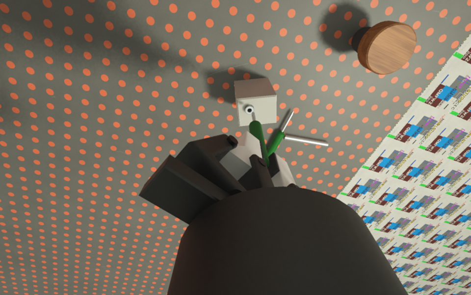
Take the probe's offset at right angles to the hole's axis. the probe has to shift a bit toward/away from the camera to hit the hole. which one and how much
away, 1.3 mm
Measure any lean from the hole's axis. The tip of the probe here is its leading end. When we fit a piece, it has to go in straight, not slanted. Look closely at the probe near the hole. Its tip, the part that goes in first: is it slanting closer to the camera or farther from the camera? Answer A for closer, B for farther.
B
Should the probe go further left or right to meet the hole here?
left
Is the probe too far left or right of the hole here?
right
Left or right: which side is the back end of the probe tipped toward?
Left
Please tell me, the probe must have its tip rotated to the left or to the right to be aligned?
To the left.
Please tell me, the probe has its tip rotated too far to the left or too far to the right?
Too far to the right.
